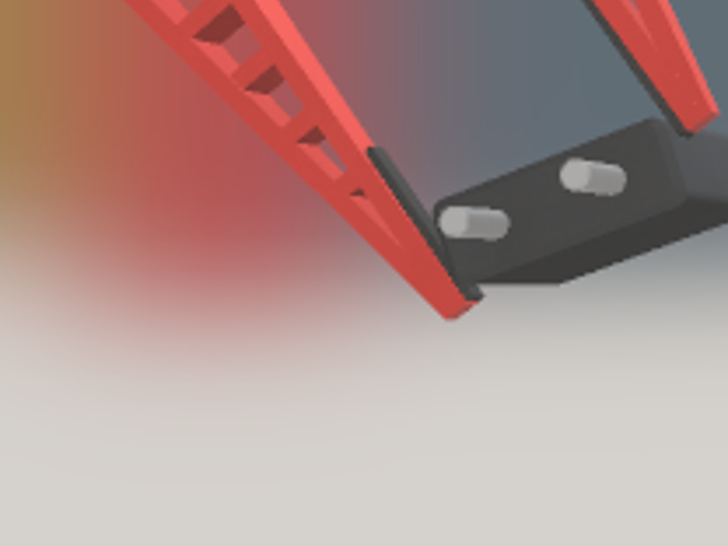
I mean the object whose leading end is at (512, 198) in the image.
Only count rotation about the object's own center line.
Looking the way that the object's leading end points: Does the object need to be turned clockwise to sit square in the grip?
yes
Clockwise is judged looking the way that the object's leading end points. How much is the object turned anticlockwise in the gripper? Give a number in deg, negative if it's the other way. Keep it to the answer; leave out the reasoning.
17
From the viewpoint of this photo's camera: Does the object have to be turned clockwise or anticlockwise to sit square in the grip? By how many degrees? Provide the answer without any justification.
17° anticlockwise
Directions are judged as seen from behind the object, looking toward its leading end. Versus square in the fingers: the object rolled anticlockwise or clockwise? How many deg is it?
17° anticlockwise
